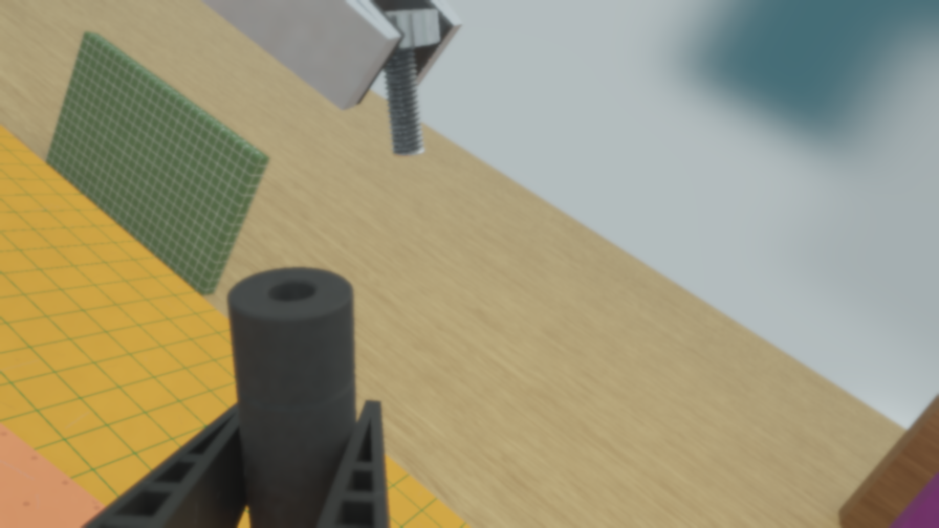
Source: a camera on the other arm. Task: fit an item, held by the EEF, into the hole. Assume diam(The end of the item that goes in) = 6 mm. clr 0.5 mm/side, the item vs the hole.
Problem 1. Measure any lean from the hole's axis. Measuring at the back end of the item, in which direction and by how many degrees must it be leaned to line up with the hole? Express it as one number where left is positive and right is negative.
-6°
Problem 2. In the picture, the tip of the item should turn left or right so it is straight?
left
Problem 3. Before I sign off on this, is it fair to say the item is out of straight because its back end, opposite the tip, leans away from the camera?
Yes
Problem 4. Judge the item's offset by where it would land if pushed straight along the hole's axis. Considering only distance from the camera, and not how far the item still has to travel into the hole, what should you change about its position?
Move it closer to the camera
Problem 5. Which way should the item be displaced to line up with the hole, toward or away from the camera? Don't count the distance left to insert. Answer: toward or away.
toward
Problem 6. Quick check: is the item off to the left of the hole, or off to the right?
It's off to the right.
